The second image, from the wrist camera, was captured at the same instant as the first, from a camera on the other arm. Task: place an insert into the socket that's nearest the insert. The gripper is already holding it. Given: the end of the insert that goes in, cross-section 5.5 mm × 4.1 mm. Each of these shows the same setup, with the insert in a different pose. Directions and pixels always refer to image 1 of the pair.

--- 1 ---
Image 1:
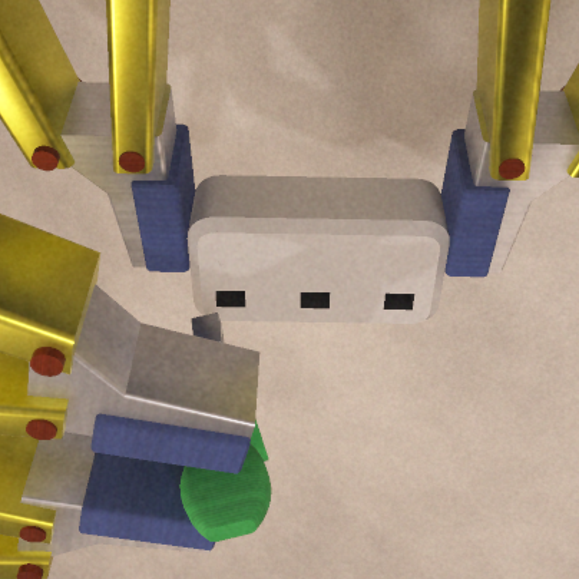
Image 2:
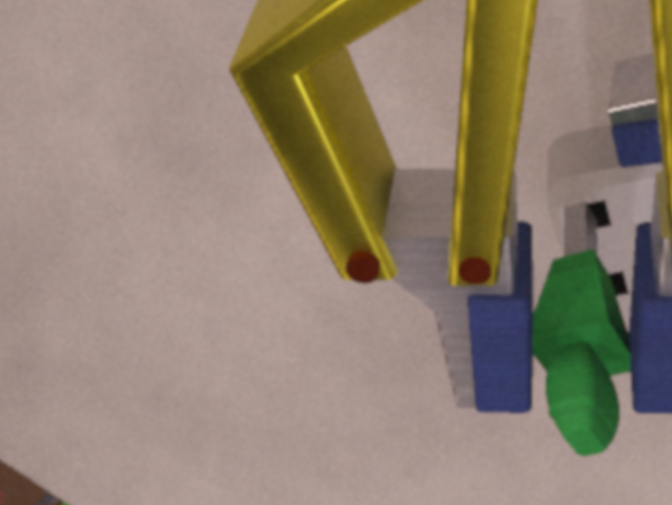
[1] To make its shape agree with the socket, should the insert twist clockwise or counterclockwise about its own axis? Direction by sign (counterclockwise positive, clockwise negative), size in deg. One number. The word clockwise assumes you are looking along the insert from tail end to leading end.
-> -9.3

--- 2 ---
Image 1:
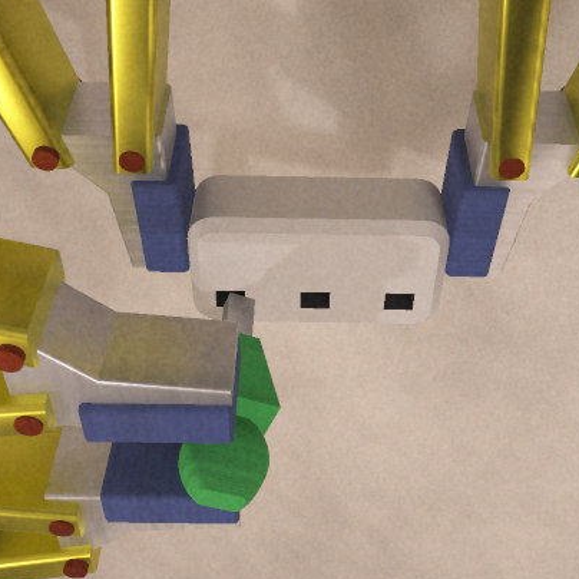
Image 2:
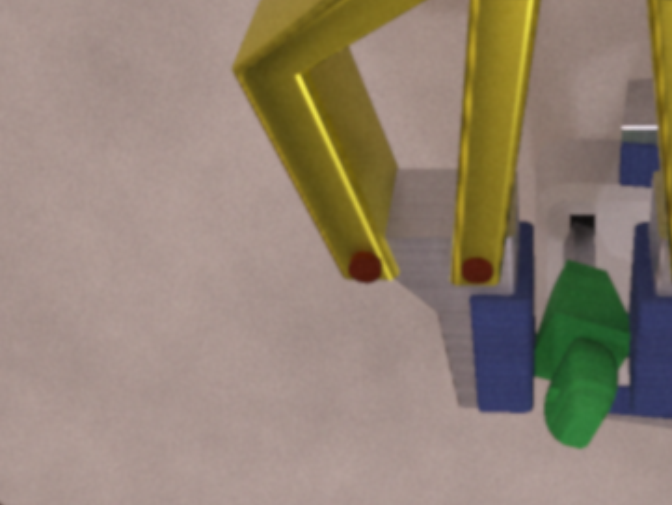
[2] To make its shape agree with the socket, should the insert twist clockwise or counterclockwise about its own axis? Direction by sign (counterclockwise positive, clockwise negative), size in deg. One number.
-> 20.5
